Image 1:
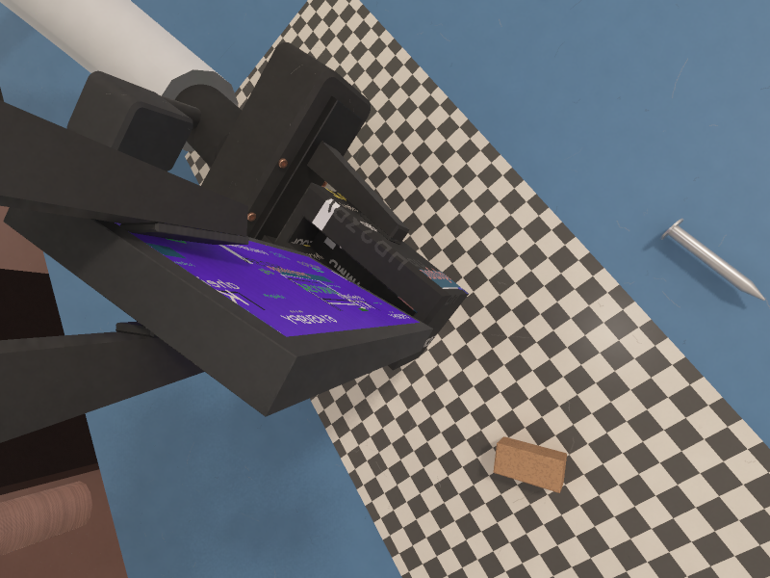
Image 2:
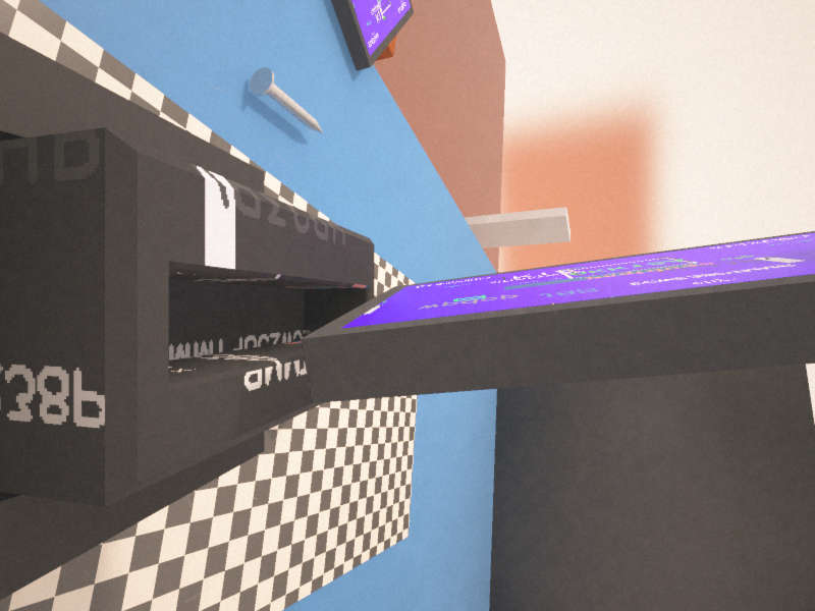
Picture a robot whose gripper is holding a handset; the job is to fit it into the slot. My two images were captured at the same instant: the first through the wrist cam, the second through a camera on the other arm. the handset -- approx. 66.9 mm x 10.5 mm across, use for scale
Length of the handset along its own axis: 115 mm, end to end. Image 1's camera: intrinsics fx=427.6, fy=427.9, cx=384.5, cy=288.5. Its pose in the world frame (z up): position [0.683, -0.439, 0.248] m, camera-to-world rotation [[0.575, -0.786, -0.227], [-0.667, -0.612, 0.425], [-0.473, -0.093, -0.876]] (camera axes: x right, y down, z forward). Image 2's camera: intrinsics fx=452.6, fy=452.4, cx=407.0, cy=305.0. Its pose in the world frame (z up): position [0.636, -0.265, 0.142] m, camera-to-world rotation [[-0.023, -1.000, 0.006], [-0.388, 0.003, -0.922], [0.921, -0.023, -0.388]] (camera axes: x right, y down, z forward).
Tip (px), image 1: x=359, y=299
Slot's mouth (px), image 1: x=346, y=275
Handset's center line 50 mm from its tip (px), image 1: x=305, y=295
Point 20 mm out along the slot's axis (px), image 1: x=323, y=273
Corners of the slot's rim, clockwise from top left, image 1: x=302, y=216, x=415, y=312, x=395, y=339, x=286, y=242
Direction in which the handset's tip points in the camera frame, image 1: [0.28, 0.05, 0.96]
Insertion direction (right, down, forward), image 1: [0.39, -0.01, 0.92]
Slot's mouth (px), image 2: x=307, y=318
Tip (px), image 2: x=365, y=327
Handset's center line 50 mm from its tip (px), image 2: x=597, y=300
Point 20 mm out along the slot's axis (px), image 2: x=403, y=318
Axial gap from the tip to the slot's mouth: 7.0 mm
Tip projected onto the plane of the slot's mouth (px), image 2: x=337, y=326
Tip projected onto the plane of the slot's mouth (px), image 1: x=366, y=299
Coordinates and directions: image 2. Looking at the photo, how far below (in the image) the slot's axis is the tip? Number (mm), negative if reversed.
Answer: 1.8
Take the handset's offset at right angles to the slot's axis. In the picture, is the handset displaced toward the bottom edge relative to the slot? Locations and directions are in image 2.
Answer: Yes
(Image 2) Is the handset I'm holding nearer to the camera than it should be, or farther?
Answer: It's farther than it should be.
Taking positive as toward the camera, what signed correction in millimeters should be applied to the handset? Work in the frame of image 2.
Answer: +14.5 mm
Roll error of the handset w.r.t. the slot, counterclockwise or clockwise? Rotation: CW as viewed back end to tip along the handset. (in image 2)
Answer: Counterclockwise
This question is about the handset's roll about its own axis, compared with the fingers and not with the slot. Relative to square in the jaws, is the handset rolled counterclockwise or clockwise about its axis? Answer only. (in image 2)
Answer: Clockwise
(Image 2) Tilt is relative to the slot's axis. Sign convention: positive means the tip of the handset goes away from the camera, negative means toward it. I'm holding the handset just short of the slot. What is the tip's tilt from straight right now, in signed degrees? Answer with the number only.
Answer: -2.7
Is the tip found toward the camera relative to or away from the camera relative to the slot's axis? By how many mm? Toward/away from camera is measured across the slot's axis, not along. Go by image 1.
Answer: Toward, 9.8 mm
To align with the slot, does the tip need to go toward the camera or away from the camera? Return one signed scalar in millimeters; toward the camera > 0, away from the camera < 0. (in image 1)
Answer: -9.8
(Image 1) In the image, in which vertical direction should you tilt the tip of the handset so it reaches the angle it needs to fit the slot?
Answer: Up
